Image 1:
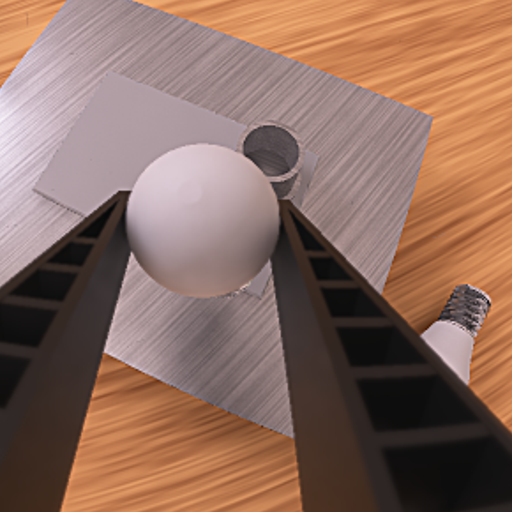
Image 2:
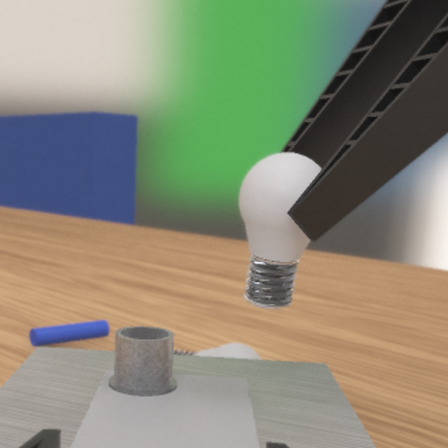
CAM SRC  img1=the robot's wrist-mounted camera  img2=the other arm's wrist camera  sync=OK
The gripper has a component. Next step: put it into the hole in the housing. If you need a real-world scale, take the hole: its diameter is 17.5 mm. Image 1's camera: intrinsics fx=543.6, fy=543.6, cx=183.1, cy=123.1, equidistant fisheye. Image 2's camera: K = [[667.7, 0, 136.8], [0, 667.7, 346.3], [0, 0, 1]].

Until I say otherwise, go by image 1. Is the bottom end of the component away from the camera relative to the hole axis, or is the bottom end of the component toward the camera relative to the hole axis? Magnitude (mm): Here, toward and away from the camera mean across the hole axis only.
42.1 mm toward
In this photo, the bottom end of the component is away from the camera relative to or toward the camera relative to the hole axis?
Toward
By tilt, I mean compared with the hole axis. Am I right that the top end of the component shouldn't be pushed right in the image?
No
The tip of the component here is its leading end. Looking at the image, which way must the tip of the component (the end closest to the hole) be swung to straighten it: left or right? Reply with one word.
left
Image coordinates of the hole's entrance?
(271, 150)
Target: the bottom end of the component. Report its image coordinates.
(223, 266)
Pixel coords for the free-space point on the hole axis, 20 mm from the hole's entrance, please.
(280, 117)
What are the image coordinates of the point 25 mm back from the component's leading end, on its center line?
(210, 237)
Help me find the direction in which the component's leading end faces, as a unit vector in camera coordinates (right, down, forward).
[0.18, 0.49, 0.85]
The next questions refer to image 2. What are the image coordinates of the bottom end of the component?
(267, 300)
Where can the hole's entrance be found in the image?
(144, 333)
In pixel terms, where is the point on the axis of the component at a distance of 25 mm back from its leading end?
(278, 230)
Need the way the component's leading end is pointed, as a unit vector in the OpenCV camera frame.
[-0.08, 0.90, 0.42]
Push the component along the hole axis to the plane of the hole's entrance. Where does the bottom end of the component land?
(263, 338)
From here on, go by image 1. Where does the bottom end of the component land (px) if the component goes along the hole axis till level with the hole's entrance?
(221, 278)
